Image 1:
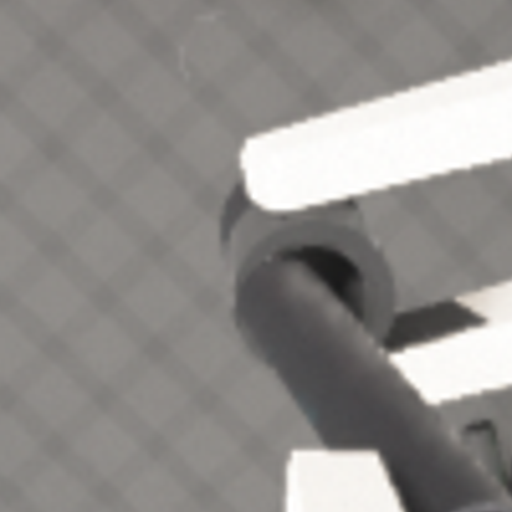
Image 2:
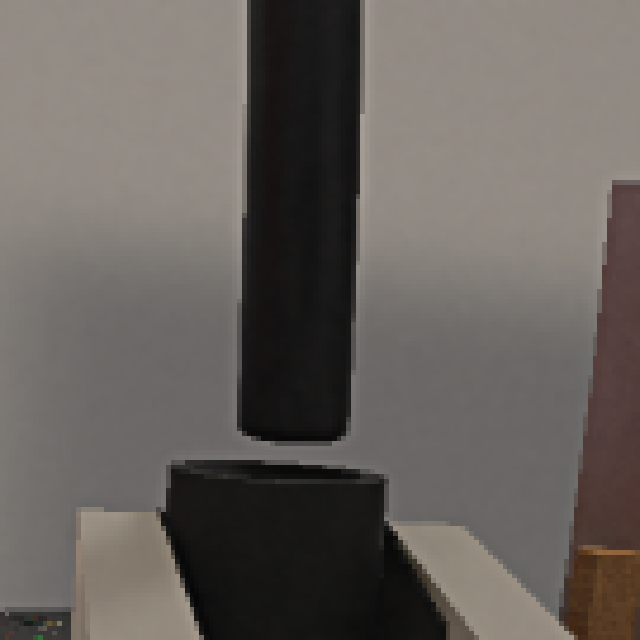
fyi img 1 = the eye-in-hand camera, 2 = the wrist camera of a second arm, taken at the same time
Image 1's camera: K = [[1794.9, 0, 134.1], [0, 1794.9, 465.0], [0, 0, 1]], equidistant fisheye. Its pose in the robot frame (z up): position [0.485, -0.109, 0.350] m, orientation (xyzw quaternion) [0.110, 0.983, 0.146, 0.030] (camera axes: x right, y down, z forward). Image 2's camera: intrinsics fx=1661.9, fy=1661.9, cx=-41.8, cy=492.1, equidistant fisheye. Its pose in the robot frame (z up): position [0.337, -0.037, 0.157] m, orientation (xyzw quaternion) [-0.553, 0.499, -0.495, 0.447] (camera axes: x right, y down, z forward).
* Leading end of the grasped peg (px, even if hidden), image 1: (280, 299)
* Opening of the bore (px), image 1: (314, 300)
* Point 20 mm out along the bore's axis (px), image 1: (330, 350)
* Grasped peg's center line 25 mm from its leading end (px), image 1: (331, 365)
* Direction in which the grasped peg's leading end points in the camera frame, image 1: [-0.13, -0.35, 0.93]
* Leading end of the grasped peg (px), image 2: (292, 433)
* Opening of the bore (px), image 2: (278, 471)
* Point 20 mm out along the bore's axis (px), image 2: (290, 240)
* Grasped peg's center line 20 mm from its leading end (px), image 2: (300, 208)
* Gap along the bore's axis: 3.1 mm
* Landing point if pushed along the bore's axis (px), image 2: (290, 468)
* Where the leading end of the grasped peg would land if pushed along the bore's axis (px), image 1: (278, 292)
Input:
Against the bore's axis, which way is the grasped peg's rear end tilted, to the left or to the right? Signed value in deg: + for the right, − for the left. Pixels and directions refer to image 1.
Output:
+7.4
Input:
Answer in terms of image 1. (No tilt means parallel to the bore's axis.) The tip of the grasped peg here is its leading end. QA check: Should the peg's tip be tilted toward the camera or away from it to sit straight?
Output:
The tip should be tilted 2.8° away from the camera.
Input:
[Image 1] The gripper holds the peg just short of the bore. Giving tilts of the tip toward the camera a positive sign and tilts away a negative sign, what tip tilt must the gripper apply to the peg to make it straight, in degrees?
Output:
-2.8°
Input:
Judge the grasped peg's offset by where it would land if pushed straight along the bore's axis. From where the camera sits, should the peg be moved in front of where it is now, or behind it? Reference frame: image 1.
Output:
behind
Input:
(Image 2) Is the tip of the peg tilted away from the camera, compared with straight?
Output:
Yes
